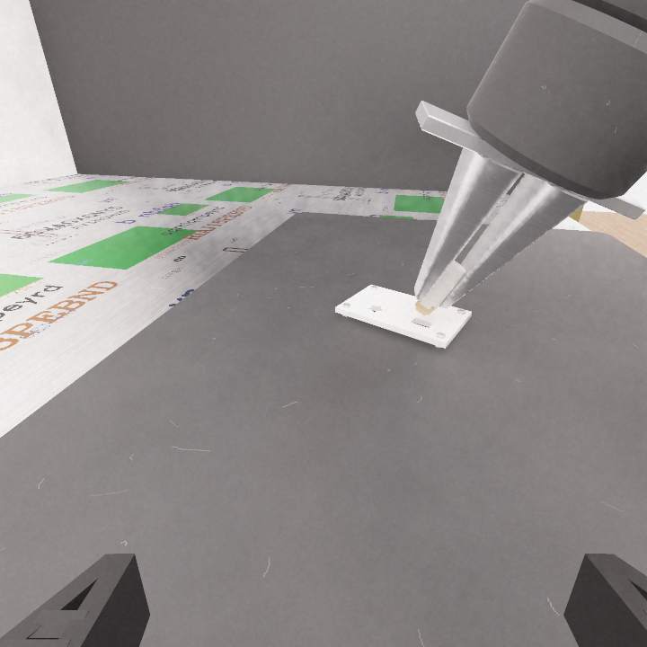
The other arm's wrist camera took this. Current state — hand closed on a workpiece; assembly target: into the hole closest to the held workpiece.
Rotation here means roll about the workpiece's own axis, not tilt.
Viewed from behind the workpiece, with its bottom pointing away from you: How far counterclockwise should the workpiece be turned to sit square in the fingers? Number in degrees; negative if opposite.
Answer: +32

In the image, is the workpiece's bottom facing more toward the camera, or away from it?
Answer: Away

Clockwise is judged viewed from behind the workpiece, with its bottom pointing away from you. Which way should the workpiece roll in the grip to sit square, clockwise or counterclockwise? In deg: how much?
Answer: 32° counterclockwise
